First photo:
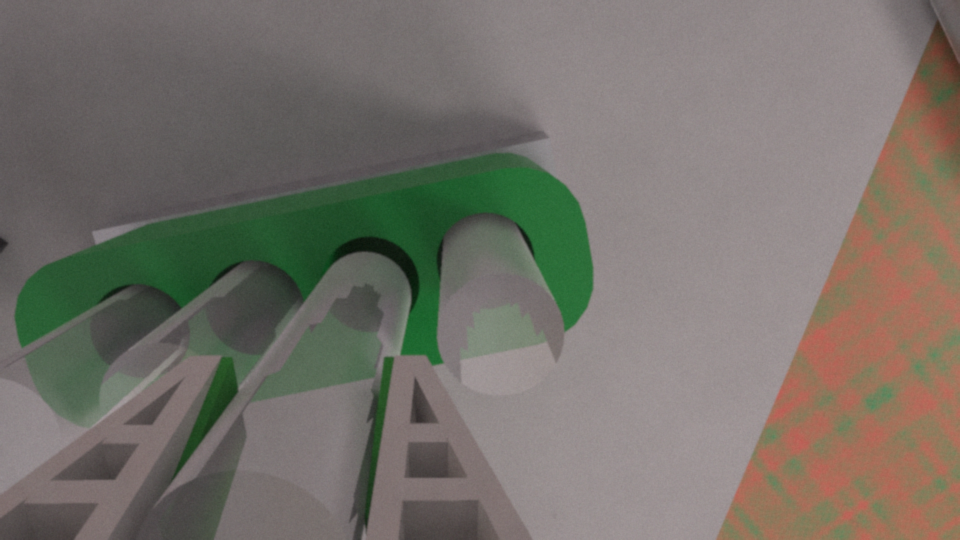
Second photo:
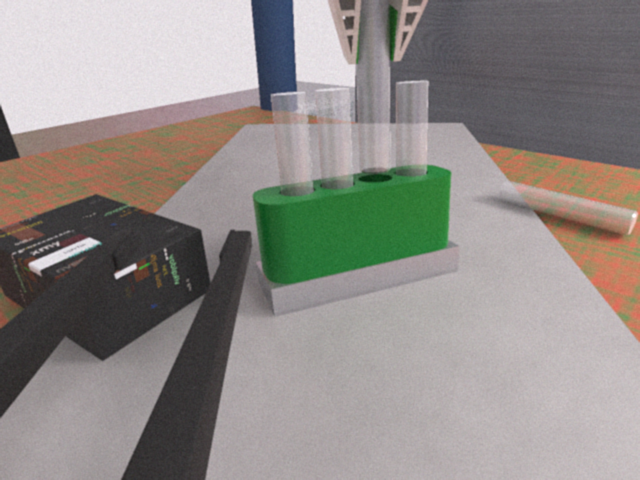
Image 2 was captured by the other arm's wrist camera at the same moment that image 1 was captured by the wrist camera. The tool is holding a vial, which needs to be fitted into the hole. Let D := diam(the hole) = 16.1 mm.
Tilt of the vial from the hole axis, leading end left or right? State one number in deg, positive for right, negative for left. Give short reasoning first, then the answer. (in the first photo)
Leading end at x=366, y=294
50 mm back along its center line: x=310, y=419
If it were straight, that would be at x=310, y=420
The difference has a component of 0.4 px right
At about 10.43 px/mm, that's 0.4 / 10.43 = 0.0 mm
Its rear end leans asin(0.0 / 50) = 0° that way
Answer: 0
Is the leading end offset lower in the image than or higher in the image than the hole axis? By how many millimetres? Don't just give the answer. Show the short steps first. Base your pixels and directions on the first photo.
Leading end at x=366, y=294, hole at x=370, y=284
Gap along the axis ≈ 3.8 mm
Pushed straight in, it lands at x=368, y=289
Its miss has a component of 4.2 px down in the image
Scale that way ≈ 5.95 px/mm
Offset = 4.2 / 5.95 = 0.7 mm
Answer: 0.7 mm lower
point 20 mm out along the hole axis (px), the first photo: x=355, y=318
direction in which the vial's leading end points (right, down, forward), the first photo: [-0.03, -0.21, 0.98]
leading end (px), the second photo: x=375, y=170
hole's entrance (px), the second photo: x=375, y=178
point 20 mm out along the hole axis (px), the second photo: x=374, y=135
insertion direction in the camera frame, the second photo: [0.07, 0.92, 0.37]
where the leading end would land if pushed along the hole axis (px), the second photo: x=375, y=178
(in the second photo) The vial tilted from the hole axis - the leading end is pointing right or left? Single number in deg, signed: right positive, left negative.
0
